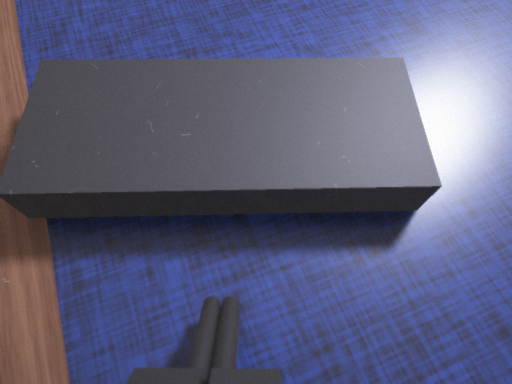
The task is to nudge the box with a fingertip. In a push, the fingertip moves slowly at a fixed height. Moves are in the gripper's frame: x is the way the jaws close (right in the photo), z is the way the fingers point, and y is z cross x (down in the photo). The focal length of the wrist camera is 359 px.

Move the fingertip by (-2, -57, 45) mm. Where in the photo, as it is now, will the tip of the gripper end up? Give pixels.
(224, 147)

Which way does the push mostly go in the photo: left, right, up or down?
up

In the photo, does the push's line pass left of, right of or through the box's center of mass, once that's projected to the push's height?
Through it

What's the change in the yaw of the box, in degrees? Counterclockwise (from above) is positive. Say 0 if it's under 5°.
0
